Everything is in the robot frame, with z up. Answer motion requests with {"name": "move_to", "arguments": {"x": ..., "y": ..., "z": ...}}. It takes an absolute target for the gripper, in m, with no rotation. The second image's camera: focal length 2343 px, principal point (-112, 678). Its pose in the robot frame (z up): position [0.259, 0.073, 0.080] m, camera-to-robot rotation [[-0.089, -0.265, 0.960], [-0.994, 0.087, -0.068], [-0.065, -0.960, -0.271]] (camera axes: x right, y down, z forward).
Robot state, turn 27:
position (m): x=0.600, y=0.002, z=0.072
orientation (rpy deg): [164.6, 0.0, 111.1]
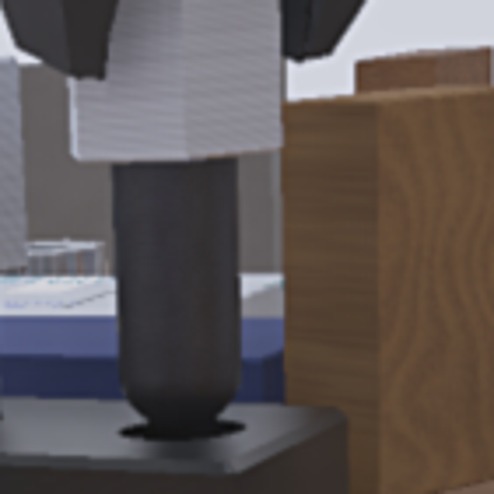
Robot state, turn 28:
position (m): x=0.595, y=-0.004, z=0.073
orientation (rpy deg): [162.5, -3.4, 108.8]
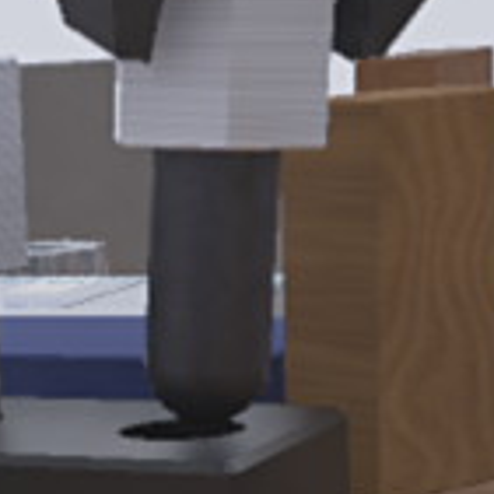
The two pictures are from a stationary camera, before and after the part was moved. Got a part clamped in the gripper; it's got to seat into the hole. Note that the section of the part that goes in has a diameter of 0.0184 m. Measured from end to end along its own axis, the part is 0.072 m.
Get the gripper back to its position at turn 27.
{"name": "move_to", "arguments": {"x": 0.600, "y": 0.002, "z": 0.072}}
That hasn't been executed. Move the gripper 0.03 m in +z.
{"name": "move_to", "arguments": {"x": 0.595, "y": -0.004, "z": 0.103}}
